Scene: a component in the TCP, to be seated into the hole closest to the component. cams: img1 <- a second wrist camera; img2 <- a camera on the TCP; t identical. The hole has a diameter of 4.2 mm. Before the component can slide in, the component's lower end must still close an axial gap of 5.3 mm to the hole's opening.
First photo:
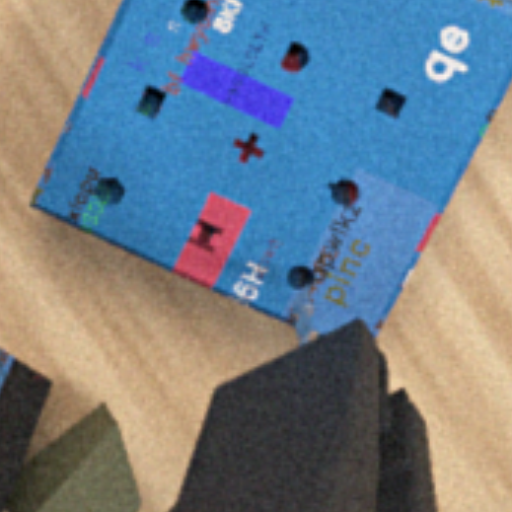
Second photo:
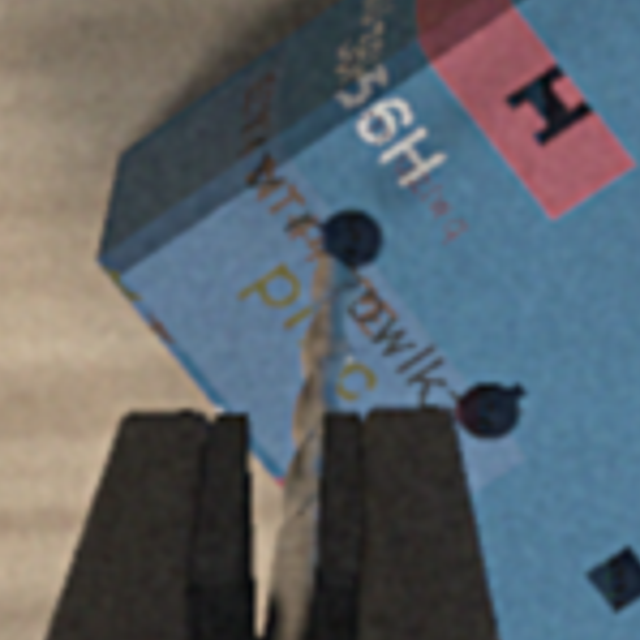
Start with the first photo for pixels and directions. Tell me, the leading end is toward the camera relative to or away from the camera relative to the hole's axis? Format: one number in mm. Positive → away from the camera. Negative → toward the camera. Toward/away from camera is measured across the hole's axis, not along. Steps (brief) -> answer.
The first photo: leading end at (303, 295), hole at (300, 278)
The second photo: leading end at (338, 275), hole at (351, 239)
Let g be the gap along the axis, d the offset away from the first photo's camera, and s the offset to the right in the first photo
s ≈ 0.4 mm
In the first photo it looks 2.4 mm out along the axis: 0.35 g + 0.94 d = 2.4
In the second photo it looks 2.3 mm out along the axis: 0.42 g - 0.37 d + 0.83 s = 2.3
Solving: g = 5.2 mm, d = 0.6 mm
Answer: 0.6
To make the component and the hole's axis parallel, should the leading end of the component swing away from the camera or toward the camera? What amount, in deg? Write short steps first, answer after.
If it were straight, the component would be seen about 21° from end-on
It's seen about 23° from end-on
Its rear end leans 23 - 21 = 2° away from the camera, so its leading end points toward the camera
Answer: Away, 2 deg
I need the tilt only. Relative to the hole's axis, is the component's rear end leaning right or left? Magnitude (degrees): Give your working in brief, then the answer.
Leading end at (303, 295)
10 mm back along its center line: (306, 322)
If it were straight, that would be at (304, 320)
The difference has a component of 1.5 px right
At about 7.11 px/mm, that's 1.5 / 7.11 = 0.2 mm
Its rear end leans asin(0.2 / 10) = 1° that way, so its leading end points left
Answer: Right, 1 deg
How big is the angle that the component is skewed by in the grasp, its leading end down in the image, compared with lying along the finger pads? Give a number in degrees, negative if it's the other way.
-2
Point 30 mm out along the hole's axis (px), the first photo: (303, 358)
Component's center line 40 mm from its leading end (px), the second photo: (295, 624)
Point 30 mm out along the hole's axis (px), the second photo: (343, 470)
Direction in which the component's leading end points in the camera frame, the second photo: [0.08, -0.24, 0.97]
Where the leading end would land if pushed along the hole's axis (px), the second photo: (340, 239)
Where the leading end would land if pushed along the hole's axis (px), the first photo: (303, 282)
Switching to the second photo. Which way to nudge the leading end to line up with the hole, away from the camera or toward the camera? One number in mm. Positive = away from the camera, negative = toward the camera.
-0.1
